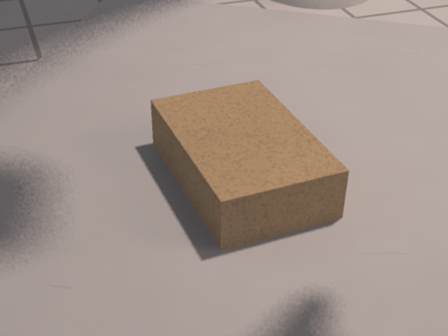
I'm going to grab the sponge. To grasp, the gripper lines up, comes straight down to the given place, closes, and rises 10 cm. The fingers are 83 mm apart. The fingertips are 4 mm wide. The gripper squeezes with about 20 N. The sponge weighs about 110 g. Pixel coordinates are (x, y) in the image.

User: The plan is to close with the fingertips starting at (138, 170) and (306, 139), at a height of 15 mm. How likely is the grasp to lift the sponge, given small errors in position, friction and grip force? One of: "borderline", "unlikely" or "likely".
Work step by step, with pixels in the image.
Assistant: Way in: clear.
The fingers overlap it by 11 mm from their tips.
Width at the pads: 59 mm
Once gripped, the pads press on it head-on.
Weight: about 110 g
Center of mass: (241, 155), 1 mm horizontally from the middle of where it's gripped
The pads can hold that.
Answer: likely
